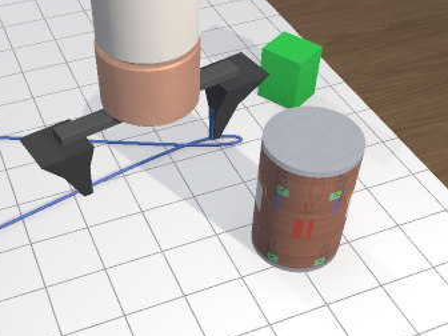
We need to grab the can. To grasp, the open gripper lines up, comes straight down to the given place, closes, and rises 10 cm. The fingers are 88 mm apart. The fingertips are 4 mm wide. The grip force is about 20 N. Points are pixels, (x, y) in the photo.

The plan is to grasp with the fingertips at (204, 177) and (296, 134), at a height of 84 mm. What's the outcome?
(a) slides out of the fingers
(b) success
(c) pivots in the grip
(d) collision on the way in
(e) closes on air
d
